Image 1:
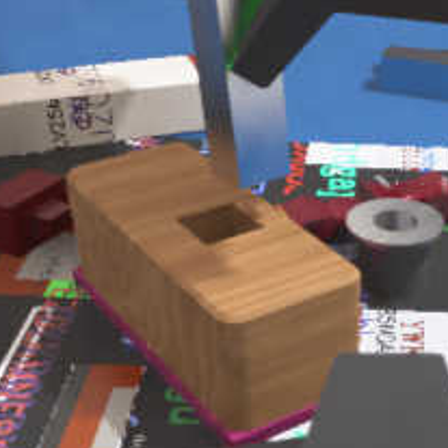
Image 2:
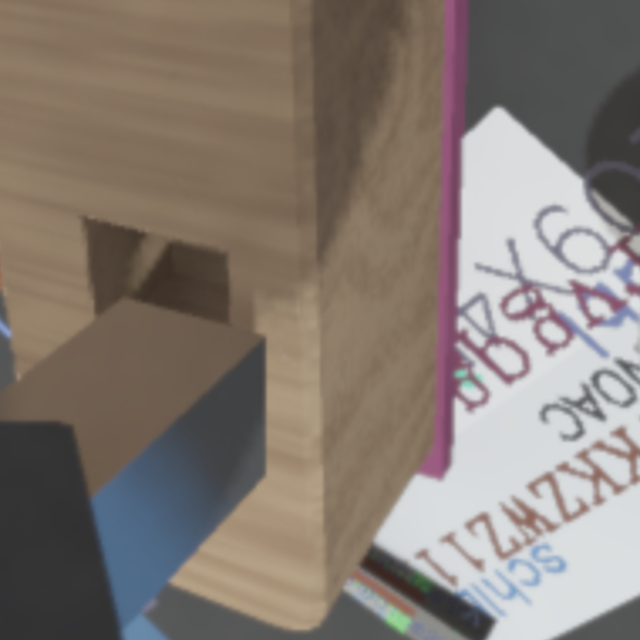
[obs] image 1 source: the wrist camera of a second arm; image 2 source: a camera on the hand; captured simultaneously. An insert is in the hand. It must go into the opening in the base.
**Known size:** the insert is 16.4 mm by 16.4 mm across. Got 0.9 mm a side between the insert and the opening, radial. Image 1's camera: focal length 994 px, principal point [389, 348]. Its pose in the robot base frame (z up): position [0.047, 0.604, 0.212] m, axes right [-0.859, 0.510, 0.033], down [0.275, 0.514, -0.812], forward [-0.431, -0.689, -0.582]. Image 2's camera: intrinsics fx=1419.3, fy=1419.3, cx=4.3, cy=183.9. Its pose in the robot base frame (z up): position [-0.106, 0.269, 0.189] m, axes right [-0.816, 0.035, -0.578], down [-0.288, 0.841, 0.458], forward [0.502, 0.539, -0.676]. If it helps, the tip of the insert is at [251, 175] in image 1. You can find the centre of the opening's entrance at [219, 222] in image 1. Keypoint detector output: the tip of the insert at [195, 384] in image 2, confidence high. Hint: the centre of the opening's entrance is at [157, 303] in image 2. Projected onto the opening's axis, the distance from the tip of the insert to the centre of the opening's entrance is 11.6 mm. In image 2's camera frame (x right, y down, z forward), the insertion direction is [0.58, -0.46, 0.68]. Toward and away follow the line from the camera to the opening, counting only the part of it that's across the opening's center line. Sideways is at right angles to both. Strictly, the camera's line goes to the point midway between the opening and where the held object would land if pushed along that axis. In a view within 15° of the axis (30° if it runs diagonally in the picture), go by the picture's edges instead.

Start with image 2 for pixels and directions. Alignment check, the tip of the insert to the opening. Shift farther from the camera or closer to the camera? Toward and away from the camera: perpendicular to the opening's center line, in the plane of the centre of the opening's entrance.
farther
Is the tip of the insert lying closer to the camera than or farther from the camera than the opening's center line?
closer
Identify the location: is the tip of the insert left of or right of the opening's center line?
right
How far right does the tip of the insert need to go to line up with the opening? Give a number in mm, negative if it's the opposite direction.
-9
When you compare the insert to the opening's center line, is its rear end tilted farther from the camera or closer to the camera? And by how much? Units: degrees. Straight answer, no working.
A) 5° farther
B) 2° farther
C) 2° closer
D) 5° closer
D
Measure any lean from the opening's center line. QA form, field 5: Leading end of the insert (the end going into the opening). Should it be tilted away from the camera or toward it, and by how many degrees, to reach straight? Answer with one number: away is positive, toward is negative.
-5°
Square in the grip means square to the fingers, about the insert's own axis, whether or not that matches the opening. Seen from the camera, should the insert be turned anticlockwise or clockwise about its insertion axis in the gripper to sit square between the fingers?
Clockwise
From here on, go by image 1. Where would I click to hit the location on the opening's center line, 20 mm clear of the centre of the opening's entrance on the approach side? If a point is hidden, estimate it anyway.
[214, 157]
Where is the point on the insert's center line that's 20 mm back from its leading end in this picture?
[243, 105]
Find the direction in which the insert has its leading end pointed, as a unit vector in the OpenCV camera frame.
[0.04, 0.86, 0.51]
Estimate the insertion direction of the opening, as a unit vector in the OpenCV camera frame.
[-0.03, 0.81, 0.58]
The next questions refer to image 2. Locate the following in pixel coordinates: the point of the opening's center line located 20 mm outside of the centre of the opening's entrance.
[60, 402]
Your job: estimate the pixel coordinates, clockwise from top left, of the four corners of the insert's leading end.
[125, 296], [267, 334], [266, 474], [130, 429]
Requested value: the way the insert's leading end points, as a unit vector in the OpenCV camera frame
[0.59, -0.35, 0.72]
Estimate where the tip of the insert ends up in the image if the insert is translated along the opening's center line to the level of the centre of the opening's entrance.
[247, 325]
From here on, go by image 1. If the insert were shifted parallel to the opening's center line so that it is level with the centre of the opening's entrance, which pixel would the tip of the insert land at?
[253, 211]
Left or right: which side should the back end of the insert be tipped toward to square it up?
Right
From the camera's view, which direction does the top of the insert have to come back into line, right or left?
Right
